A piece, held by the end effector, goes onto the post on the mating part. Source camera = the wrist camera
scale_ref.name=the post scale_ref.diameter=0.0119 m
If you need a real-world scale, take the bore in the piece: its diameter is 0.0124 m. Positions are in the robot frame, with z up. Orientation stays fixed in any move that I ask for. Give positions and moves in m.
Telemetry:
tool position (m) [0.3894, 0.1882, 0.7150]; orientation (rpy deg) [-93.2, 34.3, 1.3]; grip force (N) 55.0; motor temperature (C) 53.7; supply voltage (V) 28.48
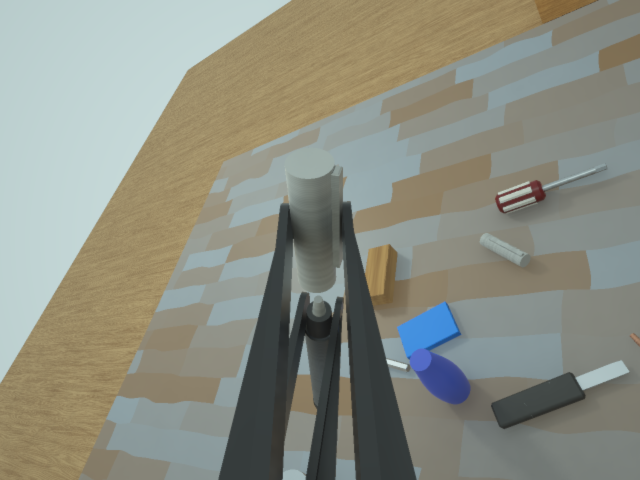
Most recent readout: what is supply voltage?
28.48 V
